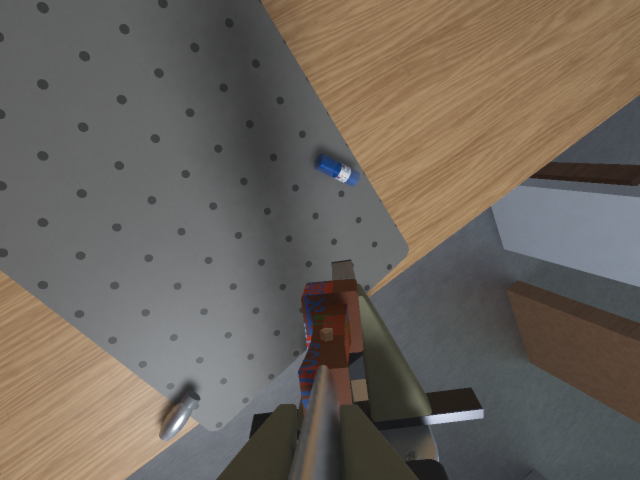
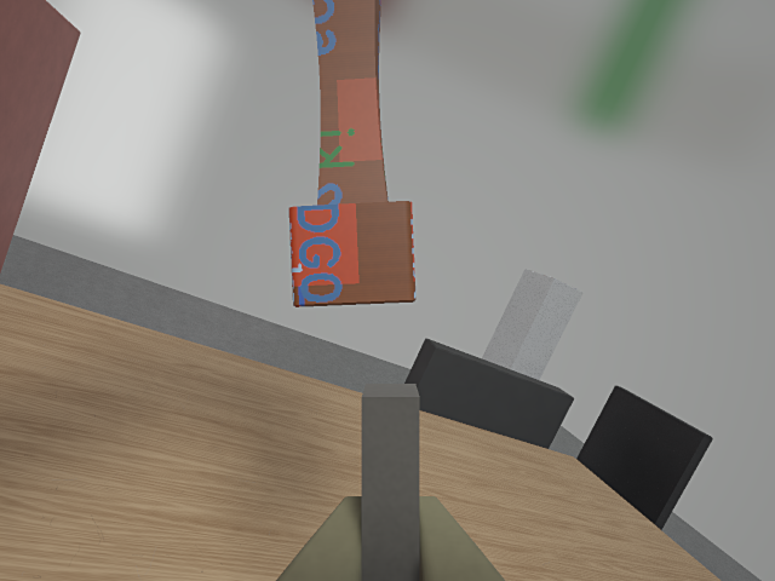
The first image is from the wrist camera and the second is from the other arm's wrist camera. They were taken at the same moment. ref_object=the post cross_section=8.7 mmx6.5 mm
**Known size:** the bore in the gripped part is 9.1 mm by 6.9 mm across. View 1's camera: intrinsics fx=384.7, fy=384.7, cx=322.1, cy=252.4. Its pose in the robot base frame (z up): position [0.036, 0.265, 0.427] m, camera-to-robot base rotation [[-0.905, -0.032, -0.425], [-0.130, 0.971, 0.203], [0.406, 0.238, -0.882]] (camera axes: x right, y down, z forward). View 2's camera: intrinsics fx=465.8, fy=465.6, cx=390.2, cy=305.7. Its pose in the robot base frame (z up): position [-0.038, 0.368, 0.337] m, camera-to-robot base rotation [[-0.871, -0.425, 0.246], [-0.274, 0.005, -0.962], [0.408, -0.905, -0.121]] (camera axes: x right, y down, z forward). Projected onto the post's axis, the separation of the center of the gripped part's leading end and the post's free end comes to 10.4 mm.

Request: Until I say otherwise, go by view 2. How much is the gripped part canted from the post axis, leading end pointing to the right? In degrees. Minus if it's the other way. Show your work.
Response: Leading end at (360, 304)
30 mm back along its center line: (351, 95)
If it were straight, that would be at (360, 95)
The difference has a component of 8.9 px to the left
At about 6.99 px/mm, that's 8.9 / 6.99 = 1.3 mm
Its rear end leans asin(1.3 / 30) = 2° that way, so its leading end points to the right
Answer: 2
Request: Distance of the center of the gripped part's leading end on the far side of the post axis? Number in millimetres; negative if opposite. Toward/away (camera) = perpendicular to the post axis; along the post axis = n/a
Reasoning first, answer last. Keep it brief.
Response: View 2: leading end at (360, 304), post at (390, 389)
View 1: leading end at (333, 308), post at (350, 324)
Let g be the gap along the axis, d the offset away from view 2's camera, and s the offset to the right in view 2
s ≈ -3.9 mm
In view 2 it looks 12.1 mm out along the axis: 0.98 g + 0.18 d + 0.01 s = 12.1
In view 1 it looks -5.6 mm out along the axis: 0.38 g - 0.92 d - 0.03 s = -5.6
Solving: g = 10.5 mm, d = 10.5 mm
Answer: 10.5
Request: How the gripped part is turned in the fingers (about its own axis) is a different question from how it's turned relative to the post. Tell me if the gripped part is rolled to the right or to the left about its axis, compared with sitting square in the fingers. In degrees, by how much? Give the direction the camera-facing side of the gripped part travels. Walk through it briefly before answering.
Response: Across its leading end, its midline runs from (306, 306) to (415, 302)
Square in the fingers, that would run from (308, 306) to (415, 302)
So it's rolled about 7° to the right
Answer: 7° right
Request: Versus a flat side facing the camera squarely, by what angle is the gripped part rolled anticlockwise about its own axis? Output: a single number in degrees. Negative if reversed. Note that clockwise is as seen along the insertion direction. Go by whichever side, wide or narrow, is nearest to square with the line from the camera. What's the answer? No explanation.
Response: -6
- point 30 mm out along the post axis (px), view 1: (356, 368)
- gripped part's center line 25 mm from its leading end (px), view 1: (330, 343)
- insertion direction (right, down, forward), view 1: [0.02, -0.20, 0.98]
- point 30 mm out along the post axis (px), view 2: (390, 142)
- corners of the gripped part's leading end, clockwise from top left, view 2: (290, 307), (318, 306), (414, 302), (416, 302)
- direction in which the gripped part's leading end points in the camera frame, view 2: [0.04, 1.00, 0.01]
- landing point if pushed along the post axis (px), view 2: (360, 376)
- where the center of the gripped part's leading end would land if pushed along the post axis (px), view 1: (333, 297)
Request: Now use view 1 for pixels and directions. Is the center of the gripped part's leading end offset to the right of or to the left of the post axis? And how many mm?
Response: 4.8 mm left
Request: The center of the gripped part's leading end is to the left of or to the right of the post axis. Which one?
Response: left
